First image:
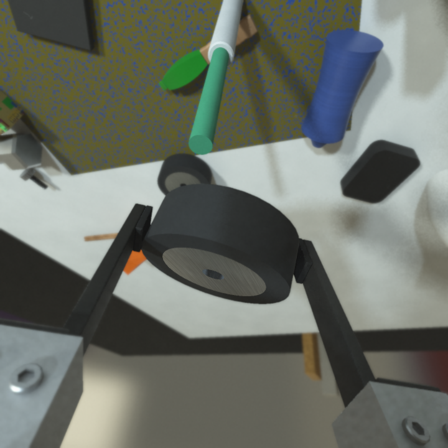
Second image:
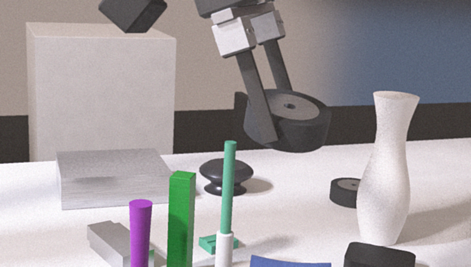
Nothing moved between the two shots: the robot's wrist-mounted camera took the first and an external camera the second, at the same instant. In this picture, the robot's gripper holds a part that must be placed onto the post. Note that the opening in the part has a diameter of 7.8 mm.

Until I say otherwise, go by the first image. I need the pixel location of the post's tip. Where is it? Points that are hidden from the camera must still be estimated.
(200, 145)
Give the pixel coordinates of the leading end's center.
(228, 228)
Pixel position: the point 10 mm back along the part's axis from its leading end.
(220, 252)
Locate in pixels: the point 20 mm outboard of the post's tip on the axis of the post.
(189, 195)
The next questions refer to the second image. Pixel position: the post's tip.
(230, 142)
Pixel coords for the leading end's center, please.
(284, 133)
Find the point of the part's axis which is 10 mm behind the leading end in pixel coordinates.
(287, 118)
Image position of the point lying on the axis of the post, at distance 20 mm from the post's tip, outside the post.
(232, 110)
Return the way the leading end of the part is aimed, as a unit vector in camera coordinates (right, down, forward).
[-0.16, 0.88, 0.45]
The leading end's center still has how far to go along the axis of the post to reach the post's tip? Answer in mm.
5.9 mm
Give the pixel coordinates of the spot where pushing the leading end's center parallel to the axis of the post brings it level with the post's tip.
(283, 142)
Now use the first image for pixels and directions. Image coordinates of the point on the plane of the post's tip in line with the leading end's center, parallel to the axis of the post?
(229, 216)
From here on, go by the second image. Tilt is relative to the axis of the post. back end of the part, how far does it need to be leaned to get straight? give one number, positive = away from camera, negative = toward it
+12°
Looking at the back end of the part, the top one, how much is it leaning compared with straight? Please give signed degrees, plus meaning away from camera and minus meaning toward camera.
-12°
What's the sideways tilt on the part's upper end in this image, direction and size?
Right, 6°
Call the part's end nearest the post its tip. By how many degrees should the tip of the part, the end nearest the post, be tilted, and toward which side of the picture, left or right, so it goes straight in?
6° to the right
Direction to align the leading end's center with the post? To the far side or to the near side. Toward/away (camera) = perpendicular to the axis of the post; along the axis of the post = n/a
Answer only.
Near side
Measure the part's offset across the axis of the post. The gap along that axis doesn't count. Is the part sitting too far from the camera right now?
Yes
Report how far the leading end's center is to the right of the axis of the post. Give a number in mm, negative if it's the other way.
32.4
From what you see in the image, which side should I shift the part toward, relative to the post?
The left
